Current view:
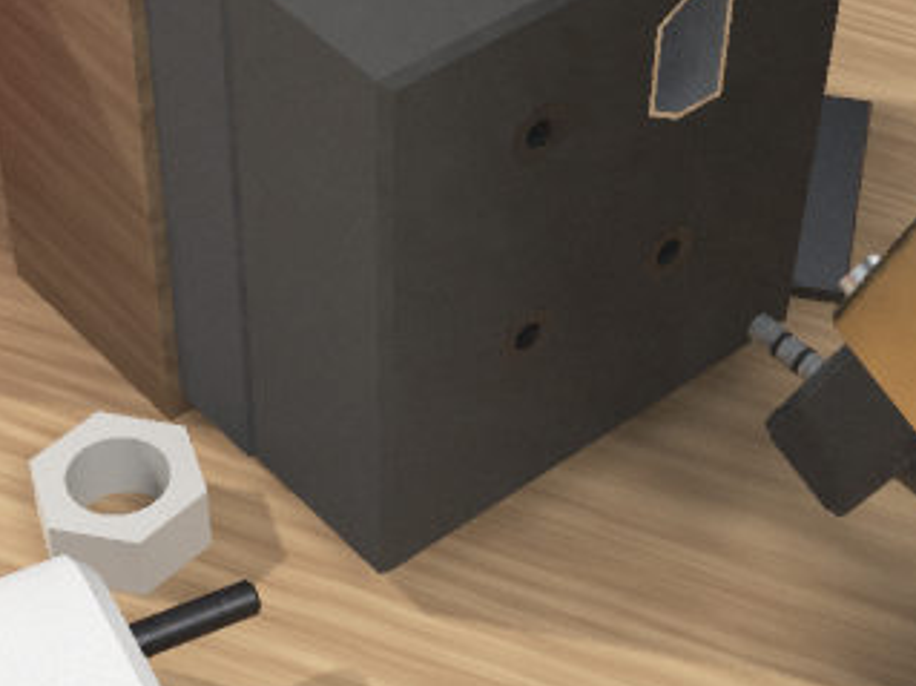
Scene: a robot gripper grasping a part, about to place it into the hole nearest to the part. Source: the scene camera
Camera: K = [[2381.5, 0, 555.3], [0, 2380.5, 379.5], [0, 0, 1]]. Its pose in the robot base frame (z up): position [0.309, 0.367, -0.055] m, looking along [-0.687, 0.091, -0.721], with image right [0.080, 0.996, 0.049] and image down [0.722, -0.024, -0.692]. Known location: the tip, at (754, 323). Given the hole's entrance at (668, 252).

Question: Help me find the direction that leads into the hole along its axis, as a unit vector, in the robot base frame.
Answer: [-0.80, -0.61, 0.00]

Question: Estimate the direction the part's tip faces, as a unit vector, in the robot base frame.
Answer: [-0.80, -0.61, 0.00]

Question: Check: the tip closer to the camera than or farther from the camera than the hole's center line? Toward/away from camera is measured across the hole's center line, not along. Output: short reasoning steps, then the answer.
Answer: Tip at (754, 323), hole at (668, 252)
Gap along the axis ≈ 13.9 mm
Pushed straight in, it lands at (673, 260)
Its miss has a component of 9.1 px farther from the camera
Scale that way ≈ 4.06 px/mm
Offset = 9.1 / 4.06 = 2.2 mm
Final answer: farther

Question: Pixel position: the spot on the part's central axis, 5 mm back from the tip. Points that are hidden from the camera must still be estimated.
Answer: (785, 347)

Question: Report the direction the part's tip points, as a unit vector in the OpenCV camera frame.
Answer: [-0.67, -0.56, 0.49]

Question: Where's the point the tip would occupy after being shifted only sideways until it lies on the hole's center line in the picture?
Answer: (750, 315)

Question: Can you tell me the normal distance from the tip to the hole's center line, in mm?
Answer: 2.3
